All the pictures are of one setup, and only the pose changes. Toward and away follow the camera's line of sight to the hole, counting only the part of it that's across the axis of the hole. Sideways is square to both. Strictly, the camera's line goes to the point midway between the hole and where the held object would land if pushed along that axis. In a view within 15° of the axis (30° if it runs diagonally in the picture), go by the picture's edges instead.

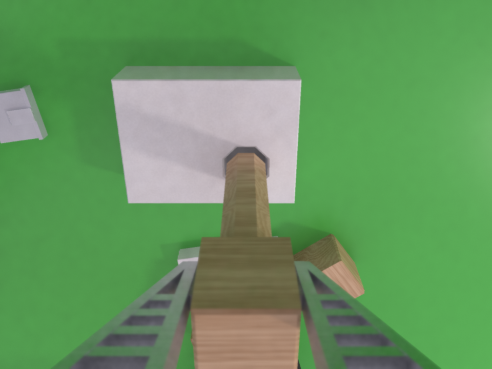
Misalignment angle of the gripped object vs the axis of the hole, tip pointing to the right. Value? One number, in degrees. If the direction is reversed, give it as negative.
0.0
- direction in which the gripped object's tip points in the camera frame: [0.00, -0.45, 0.89]

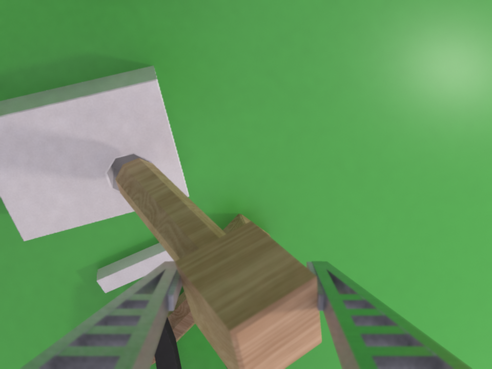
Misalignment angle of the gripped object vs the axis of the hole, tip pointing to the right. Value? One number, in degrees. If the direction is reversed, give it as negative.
-19.2
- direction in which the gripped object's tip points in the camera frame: [-0.54, -0.40, 0.74]

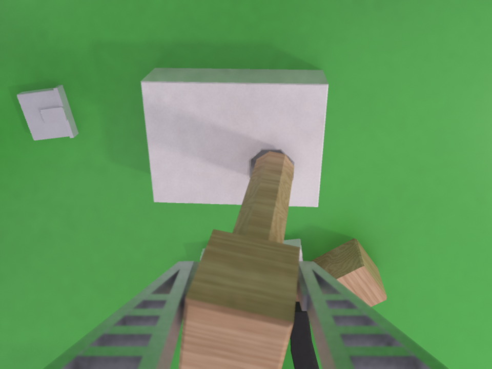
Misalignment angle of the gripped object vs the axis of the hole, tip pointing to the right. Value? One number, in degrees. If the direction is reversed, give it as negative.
5.5
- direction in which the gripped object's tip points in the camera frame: [0.16, -0.46, 0.88]

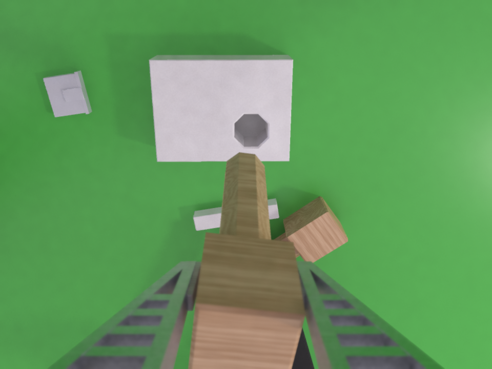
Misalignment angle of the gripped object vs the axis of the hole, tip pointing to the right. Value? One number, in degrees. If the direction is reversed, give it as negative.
1.2
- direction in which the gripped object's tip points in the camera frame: [0.00, -0.45, 0.89]

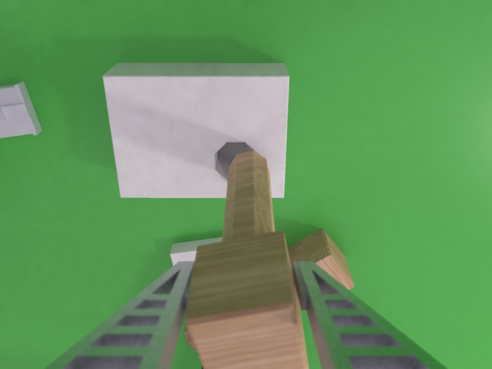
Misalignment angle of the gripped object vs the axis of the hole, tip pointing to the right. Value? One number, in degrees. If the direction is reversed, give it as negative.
0.2
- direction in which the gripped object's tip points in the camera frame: [0.01, -0.46, 0.89]

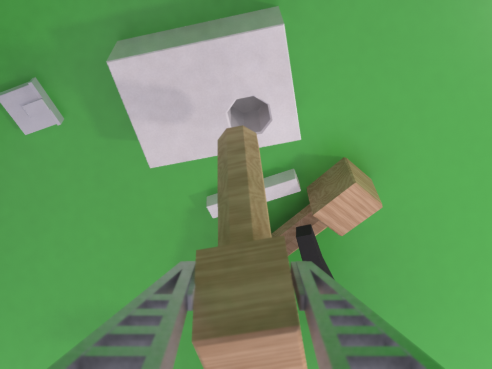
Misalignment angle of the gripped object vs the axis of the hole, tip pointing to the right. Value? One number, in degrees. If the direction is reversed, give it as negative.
-0.9
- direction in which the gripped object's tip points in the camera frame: [-0.05, -0.61, 0.79]

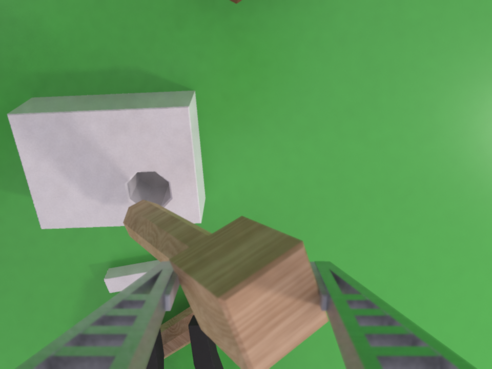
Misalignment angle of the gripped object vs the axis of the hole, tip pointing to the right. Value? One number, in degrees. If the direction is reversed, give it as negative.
-21.7
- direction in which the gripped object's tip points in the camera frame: [-0.52, -0.15, 0.84]

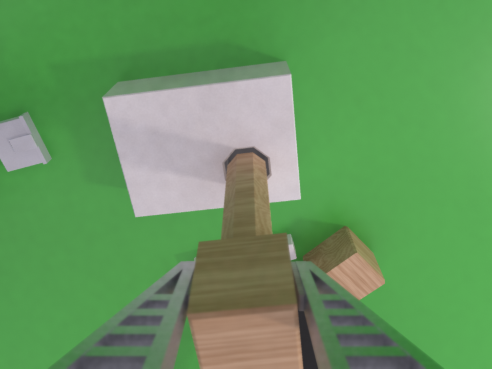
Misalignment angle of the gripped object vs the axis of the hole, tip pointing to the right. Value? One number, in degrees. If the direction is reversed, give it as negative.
0.0
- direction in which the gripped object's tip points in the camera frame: [0.00, -0.45, 0.89]
